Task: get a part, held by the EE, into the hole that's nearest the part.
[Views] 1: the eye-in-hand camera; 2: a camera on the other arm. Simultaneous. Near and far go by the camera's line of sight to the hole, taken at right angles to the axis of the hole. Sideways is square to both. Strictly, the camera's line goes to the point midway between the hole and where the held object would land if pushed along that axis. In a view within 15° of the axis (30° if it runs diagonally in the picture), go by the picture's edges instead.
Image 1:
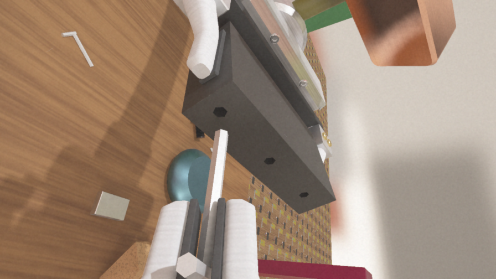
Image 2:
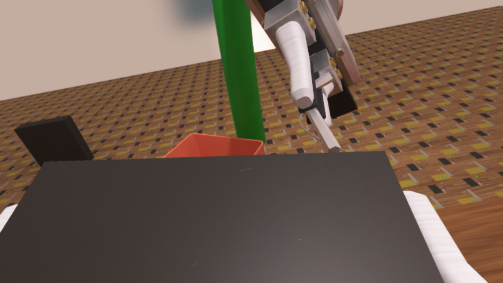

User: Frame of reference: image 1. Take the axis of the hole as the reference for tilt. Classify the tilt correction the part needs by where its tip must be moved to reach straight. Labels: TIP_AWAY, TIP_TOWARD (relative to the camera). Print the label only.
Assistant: TIP_AWAY
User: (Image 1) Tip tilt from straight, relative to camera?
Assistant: 12° toward the camera.
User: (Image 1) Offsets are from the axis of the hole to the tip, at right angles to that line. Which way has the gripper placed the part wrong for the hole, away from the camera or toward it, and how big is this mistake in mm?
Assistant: Away from the camera, 0.9 mm.
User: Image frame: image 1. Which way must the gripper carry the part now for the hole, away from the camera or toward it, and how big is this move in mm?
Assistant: Toward the camera, 0.9 mm.
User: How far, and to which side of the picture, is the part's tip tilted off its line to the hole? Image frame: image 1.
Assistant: 6° to the right
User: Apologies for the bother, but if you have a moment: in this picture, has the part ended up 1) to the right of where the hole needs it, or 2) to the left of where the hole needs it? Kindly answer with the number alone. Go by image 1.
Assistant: 1
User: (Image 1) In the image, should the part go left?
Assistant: Yes
